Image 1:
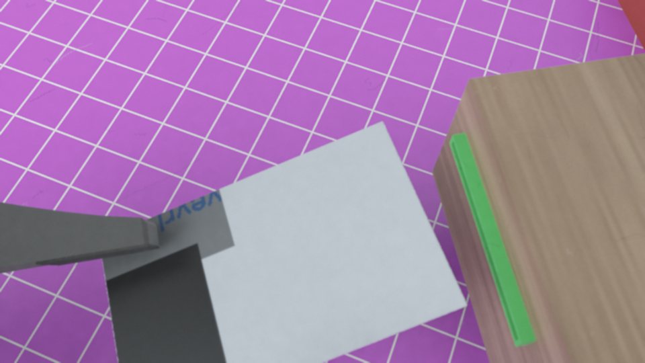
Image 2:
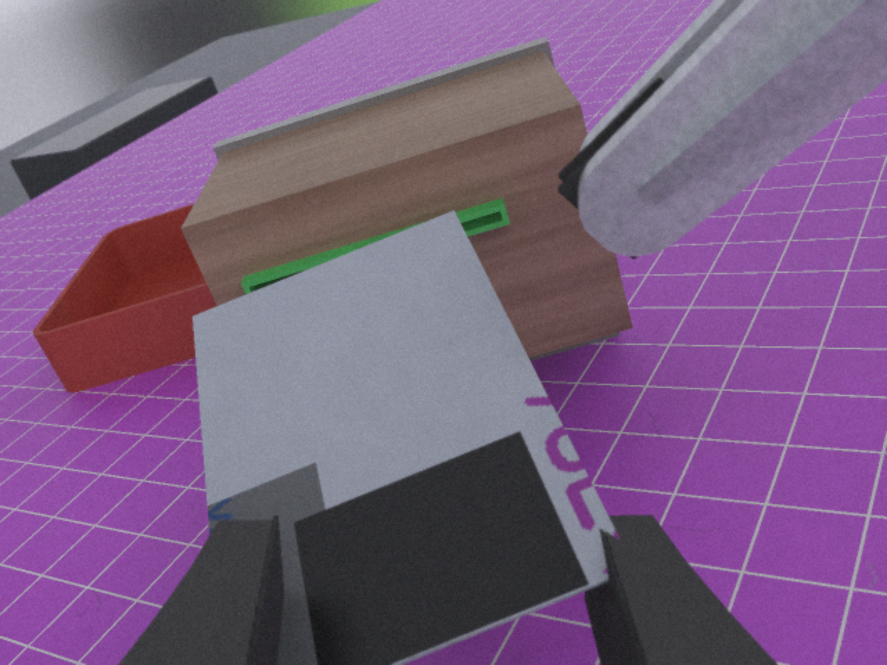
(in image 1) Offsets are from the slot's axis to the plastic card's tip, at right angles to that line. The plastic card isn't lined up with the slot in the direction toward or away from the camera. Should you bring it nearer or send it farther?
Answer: Farther
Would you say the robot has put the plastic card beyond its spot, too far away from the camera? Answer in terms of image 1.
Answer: No
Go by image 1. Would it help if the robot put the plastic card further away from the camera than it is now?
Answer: Yes
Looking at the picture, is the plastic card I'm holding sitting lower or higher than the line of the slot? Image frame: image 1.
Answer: higher
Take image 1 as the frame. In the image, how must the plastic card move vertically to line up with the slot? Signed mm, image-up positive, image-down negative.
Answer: -9 mm
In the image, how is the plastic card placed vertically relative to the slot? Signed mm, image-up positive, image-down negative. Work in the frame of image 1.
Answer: +9 mm
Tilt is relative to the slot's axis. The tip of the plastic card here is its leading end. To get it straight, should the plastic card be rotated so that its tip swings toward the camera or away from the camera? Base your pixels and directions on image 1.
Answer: Away from the camera
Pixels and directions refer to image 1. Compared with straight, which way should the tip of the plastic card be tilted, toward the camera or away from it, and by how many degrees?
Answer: Away from the camera, 10.3°
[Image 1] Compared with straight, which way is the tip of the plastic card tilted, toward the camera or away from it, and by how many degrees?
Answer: Toward the camera, 10.3°
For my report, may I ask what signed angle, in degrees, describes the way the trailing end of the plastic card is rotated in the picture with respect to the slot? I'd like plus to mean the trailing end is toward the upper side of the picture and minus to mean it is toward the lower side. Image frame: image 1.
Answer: -12.5°
